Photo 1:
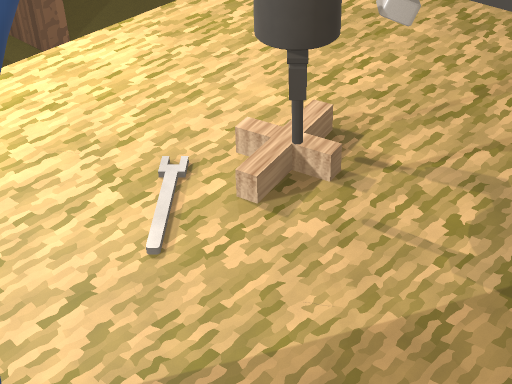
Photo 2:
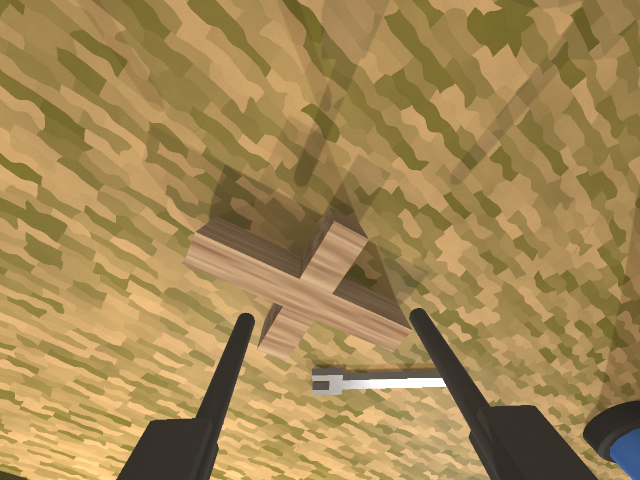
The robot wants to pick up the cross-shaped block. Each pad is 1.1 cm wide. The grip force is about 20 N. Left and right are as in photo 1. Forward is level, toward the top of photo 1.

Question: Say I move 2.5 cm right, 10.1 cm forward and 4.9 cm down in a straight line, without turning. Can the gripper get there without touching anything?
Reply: No.
